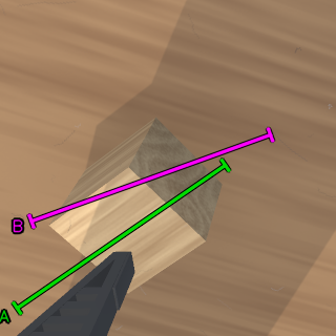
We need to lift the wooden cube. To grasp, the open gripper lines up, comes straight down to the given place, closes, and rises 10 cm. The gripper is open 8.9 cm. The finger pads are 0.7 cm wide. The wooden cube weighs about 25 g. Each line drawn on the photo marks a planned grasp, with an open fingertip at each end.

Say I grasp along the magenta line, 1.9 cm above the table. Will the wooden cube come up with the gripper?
Yes.
